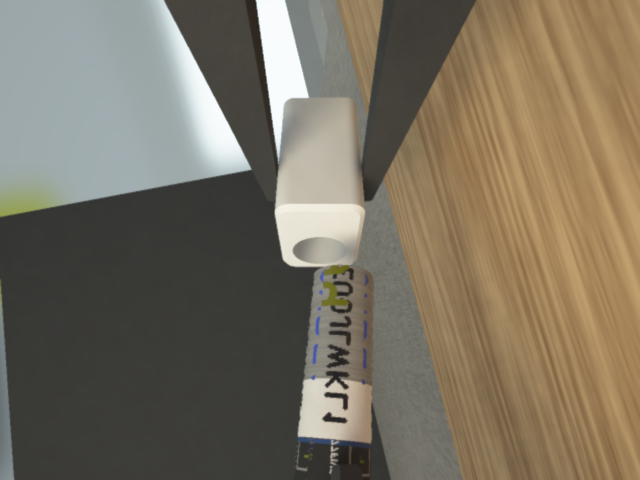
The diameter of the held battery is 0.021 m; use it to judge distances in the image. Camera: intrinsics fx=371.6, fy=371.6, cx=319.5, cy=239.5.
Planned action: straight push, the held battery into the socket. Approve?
No. Tilt the held battery's back end 5° to the right, pivoting on its tip. Move the held battery 8.7 mm to the left and 10.0 mm further from the camera. Then slide it straight in.

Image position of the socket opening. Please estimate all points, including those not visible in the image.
x=319, y=251

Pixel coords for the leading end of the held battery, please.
x=343, y=276

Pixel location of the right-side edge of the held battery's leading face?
x=373, y=278

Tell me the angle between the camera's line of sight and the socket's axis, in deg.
60°

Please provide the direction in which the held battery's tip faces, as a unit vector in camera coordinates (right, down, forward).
[0.08, -0.87, 0.49]

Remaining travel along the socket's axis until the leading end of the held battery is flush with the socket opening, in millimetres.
16.2 mm

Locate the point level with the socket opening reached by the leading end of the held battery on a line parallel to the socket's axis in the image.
x=342, y=237
